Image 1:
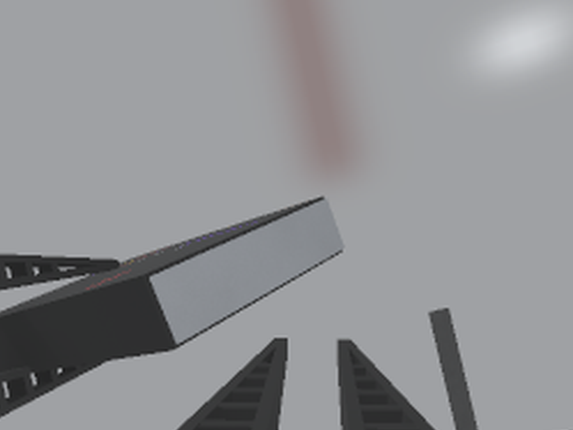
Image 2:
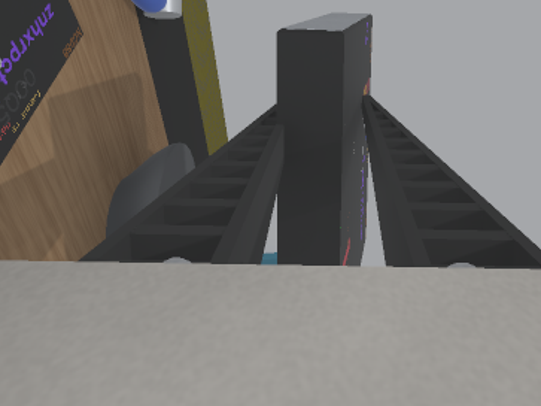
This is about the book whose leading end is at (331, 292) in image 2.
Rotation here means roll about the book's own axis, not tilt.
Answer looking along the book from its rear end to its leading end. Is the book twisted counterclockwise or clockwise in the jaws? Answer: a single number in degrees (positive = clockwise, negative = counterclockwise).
11
